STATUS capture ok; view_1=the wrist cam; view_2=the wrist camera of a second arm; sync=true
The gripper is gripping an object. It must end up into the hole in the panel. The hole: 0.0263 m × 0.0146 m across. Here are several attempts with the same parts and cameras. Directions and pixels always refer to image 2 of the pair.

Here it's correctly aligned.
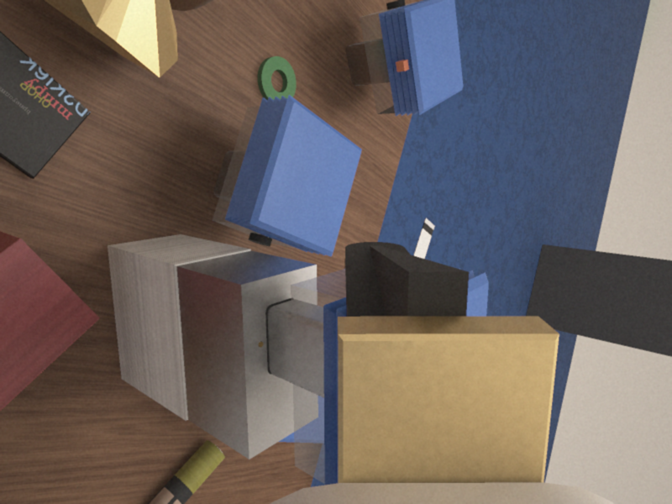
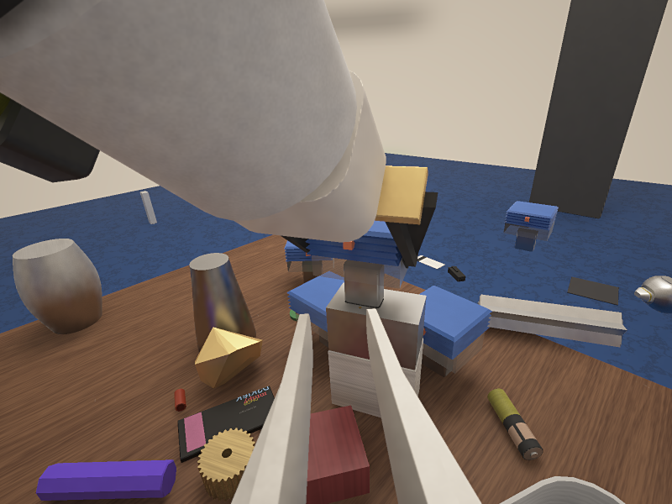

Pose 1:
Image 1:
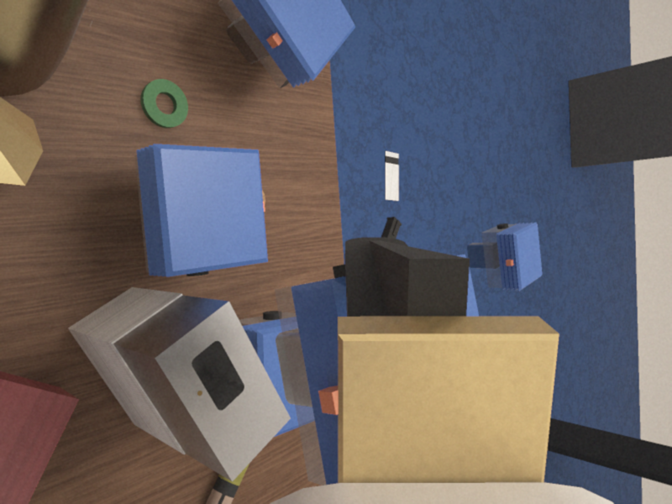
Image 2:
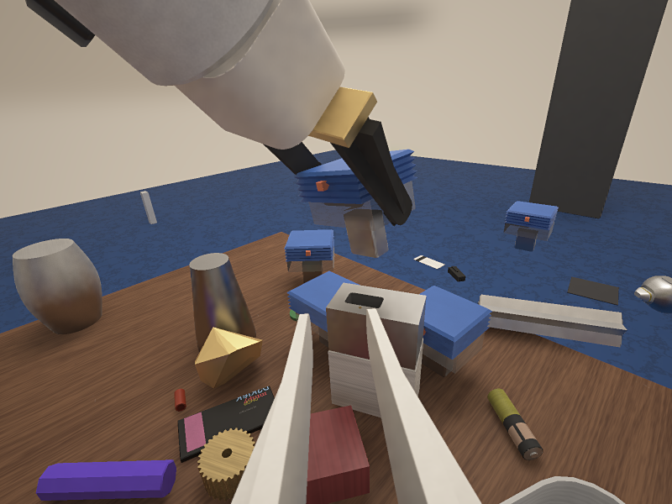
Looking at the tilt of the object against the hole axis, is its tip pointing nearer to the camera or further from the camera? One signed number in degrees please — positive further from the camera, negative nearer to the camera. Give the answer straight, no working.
-3
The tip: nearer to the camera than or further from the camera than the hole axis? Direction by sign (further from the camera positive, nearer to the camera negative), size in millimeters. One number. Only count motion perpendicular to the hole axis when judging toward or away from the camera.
14.2
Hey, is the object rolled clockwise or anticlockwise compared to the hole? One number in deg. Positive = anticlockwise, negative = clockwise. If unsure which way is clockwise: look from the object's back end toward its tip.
-25
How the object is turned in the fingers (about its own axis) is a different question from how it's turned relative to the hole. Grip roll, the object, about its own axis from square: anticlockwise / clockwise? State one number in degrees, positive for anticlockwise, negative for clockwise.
-2

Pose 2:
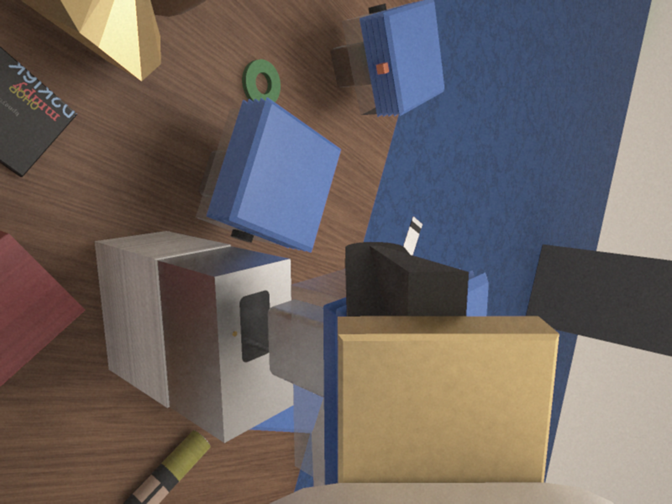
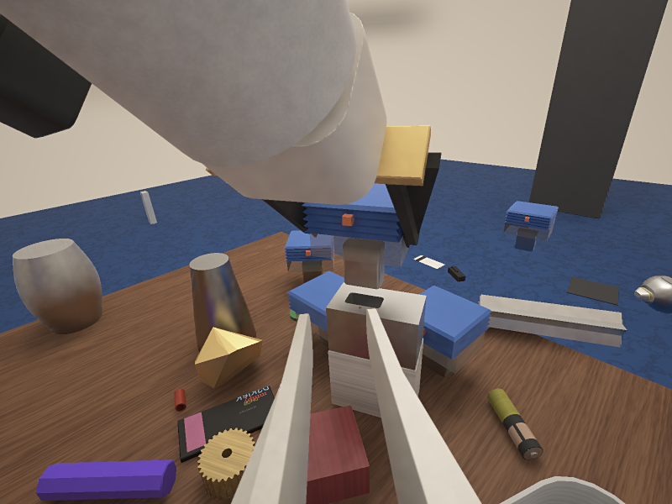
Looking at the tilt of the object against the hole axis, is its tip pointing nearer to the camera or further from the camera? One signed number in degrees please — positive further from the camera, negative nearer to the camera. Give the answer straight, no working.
0
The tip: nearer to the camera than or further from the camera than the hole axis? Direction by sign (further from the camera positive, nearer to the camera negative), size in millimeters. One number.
-0.1
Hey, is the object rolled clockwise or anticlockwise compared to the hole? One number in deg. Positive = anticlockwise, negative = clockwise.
0
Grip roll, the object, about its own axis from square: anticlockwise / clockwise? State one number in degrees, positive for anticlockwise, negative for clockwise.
0
